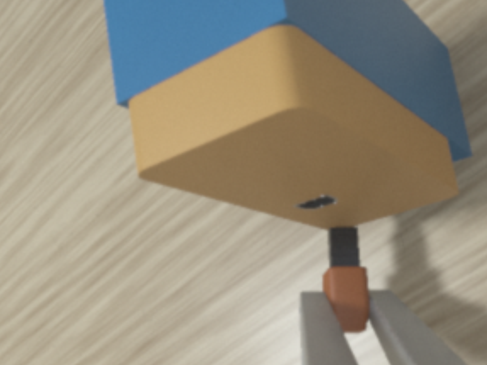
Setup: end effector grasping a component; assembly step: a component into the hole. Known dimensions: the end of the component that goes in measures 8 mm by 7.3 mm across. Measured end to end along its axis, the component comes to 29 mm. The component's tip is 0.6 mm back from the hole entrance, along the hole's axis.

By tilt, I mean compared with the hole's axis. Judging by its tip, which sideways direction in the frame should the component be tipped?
Left
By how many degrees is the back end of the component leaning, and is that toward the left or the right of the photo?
6.7°, toward the left.
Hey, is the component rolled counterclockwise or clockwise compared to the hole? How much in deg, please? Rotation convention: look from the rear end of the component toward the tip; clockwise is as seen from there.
Can't tell exactly from this view: somewhere between 51.0° clockwise and 22.0° clockwise. I'd look again from closer, or from another side.
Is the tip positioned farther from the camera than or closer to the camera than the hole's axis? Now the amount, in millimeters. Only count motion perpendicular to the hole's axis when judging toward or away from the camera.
31.1 mm farther
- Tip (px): (341, 229)
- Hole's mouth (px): (317, 203)
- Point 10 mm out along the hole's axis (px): (325, 242)
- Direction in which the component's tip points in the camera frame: [-0.03, -0.98, 0.19]
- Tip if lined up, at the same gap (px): (318, 205)
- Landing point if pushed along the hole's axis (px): (340, 227)
